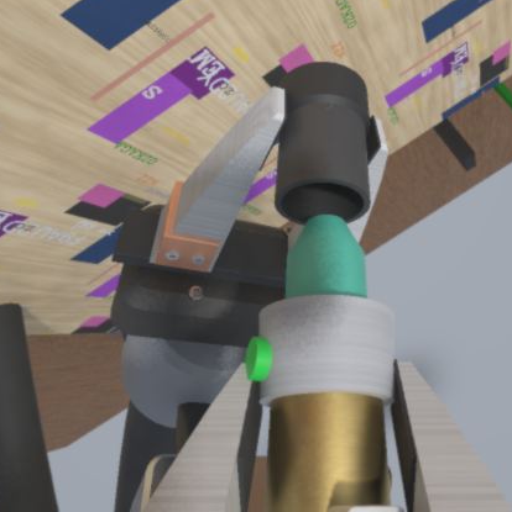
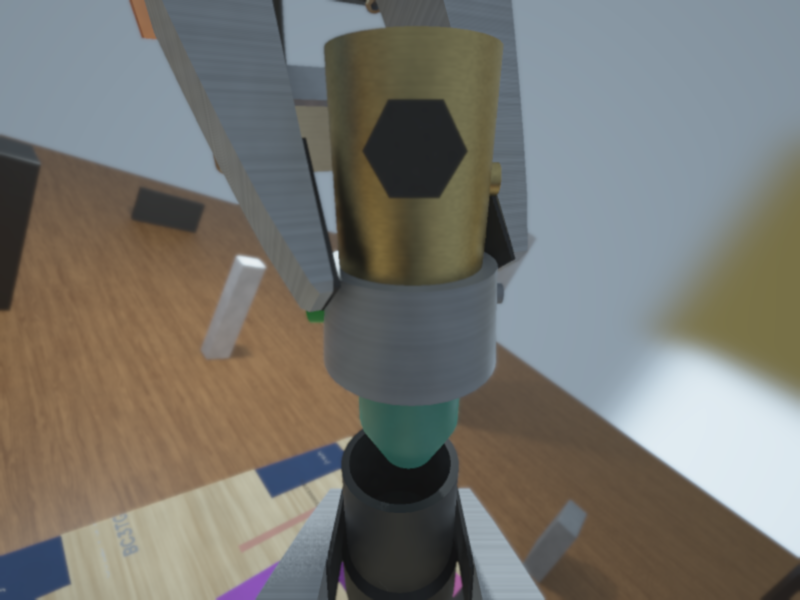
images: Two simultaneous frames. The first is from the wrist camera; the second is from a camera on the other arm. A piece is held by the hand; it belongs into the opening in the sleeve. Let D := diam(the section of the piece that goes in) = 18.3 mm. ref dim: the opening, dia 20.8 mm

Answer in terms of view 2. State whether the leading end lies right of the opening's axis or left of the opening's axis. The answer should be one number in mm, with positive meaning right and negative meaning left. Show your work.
Leading end at [408, 448], opening at [400, 458]
Gap along the axis ≈ 4.3 mm
Pushed straight in, it lands at [407, 464]
Its miss has a component of 8.0 px right
Scale that way ≈ 4.91 px/mm
Offset = 8.0 / 4.91 = 1.6 mm
=> 1.6
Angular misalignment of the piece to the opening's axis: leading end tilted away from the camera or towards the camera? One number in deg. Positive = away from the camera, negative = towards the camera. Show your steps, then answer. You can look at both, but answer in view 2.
Leading end at [408, 448]
50 mm back along its center line: [411, 183]
If it were straight, that would be at [411, 183]
The difference has a component of 0.0 px away from the camera
At about 0.79 px/mm, that's 0.0 / 0.79 = 0.0 mm
Its tail end leans asin(0.0 / 50) = 0° that way
=> 0
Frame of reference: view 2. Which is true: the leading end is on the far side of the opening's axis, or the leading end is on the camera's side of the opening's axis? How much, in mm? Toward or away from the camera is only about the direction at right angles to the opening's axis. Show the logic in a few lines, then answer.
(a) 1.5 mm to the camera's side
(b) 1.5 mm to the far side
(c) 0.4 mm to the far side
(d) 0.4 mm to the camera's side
View 2: leading end at [408, 448], opening at [400, 458]
View 1: leading end at [325, 224], opening at [322, 204]
Let g be the gap along the axis, d the offset away from view 2's camera, and s the offset to the right in view 2
s ≈ 1.6 mm
In view 2 it looks 1.8 mm out along the axis: 0.68 g + 0.73 d - 0.01 s = 1.8
In view 1 it looks 4.7 mm out along the axis: 0.87 g - 0.45 d + 0.21 s = 4.7
Solving: g = 4.3 mm, d = -1.5 mm
=> a
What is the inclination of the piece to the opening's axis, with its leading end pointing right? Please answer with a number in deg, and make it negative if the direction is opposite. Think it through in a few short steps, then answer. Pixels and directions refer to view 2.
Leading end at [408, 448]
50 mm back along its center line: [411, 183]
If it were straight, that would be at [411, 183]
The difference has a component of 0.0 px left
At about 7.05 px/mm, that's 0.0 / 7.05 = 0.0 mm
Its tail end leans asin(0.0 / 50) = 0° that way
=> 0
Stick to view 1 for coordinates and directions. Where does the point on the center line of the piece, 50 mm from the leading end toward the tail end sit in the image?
[327, 474]
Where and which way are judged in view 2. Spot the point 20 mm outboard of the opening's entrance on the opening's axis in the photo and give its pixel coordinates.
[400, 377]
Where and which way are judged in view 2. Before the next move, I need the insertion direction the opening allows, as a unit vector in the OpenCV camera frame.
[0.00, 0.92, 0.40]
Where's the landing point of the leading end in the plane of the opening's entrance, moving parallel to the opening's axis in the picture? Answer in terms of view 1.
[325, 208]
